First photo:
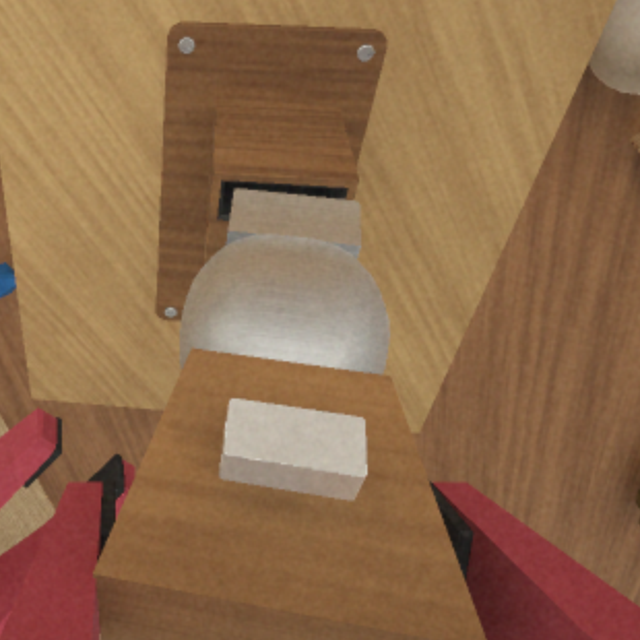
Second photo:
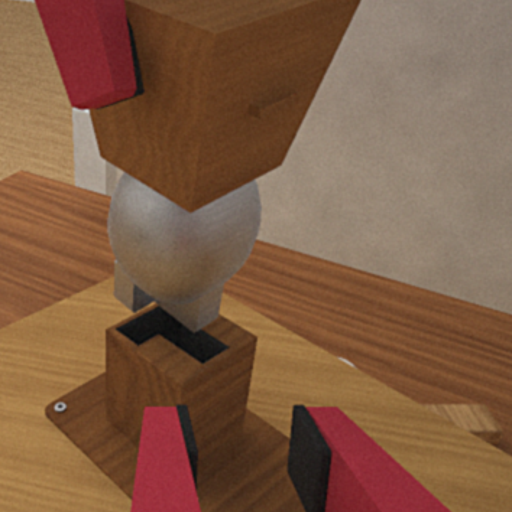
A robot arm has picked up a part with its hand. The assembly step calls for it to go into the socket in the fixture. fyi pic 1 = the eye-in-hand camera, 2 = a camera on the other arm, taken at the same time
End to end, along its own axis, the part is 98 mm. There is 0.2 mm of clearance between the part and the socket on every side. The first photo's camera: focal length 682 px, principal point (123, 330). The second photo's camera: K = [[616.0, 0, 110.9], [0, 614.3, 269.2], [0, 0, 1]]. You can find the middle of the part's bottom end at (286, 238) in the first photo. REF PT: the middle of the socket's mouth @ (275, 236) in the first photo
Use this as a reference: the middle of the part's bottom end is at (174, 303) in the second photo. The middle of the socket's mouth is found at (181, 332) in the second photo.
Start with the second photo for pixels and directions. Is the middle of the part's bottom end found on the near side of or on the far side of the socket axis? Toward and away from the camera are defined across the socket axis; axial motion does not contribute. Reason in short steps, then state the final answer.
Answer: The second photo: leading end at (174, 303), socket at (181, 332)
The first photo: leading end at (286, 238), socket at (275, 236)
Let g be the gap along the axis, d the offset away from the second photo's camera, and s the offset to the right in the second photo
s ≈ -2.6 mm
In the second photo it looks 9.2 mm out along the axis: 0.79 g + 0.62 d + 0.01 s = 9.2
In the first photo it looks 2.6 mm across the axis (right is positive): 0.87 d + 0.5 s = 2.6
Solving: g = 8.2 mm, d = 4.5 mm
=> far side
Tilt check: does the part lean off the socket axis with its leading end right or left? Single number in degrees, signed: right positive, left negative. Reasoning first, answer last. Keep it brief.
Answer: Leading end at (174, 303)
50 mm back along its center line: (189, 168)
If it were straight, that would be at (184, 156)
The difference has a component of 5.8 px right
At about 3.7 px/mm, that's 5.8 / 3.7 = 1.6 mm
Its back end leans asin(1.6 / 50) = 2° that way, so its leading end points left
=> -2
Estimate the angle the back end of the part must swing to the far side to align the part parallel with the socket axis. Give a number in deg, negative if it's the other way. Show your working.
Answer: Leading end at (174, 303)
50 mm back along its center line: (189, 168)
If it were straight, that would be at (184, 156)
The difference has a component of 9.9 px to the near side
At about 1.42 px/mm, that's 9.9 / 1.42 = 7.0 mm
Its back end leans asin(7.0 / 50) = 8° that way, so its leading end points to the far side
=> 8
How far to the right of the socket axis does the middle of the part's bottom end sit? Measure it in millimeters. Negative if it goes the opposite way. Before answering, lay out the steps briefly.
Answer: Leading end at (174, 303), socket at (181, 332)
Gap along the axis ≈ 8.1 mm
Pushed straight in, it lands at (173, 323)
Its miss has a component of 8.1 px left
Scale that way ≈ 3.1 px/mm
Offset = 8.1 / 3.1 = 2.6 mm
=> -2.6
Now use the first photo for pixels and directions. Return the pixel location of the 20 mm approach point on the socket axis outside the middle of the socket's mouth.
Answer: (279, 284)
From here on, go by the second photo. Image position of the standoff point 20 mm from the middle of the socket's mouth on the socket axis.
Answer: (184, 280)
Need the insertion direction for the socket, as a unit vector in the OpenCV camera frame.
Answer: [0.00, 0.84, 0.54]
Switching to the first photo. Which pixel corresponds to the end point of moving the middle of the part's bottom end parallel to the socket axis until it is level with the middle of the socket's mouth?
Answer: (284, 220)
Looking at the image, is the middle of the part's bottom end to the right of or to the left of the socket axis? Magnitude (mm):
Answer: 2.7 mm right
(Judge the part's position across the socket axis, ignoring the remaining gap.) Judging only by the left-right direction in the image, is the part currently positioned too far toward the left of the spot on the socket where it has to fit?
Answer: No
